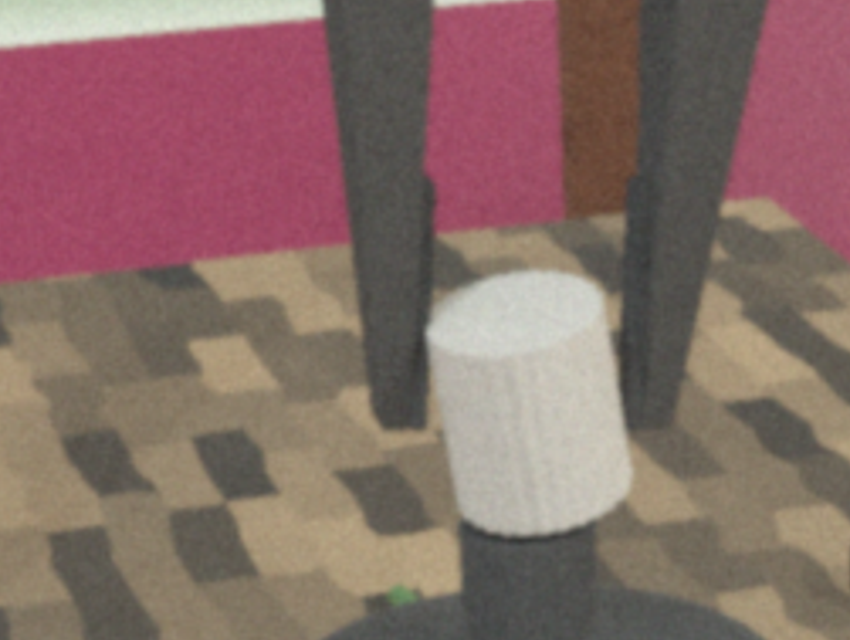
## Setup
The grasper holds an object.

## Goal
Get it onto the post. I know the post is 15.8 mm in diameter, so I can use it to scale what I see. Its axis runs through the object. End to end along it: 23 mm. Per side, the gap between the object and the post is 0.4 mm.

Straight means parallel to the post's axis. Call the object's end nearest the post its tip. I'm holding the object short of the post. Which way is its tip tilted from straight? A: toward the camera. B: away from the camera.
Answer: B
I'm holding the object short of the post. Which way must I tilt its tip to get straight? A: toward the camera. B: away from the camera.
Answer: A
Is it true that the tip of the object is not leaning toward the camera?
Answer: Yes
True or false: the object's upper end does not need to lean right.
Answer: false
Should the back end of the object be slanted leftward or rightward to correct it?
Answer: It should be slanted rightward.
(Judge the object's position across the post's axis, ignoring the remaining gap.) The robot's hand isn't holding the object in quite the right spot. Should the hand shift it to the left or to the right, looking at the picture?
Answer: It should shift it to the left.
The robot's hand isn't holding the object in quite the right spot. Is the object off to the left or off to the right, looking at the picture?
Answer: It's off to the right.
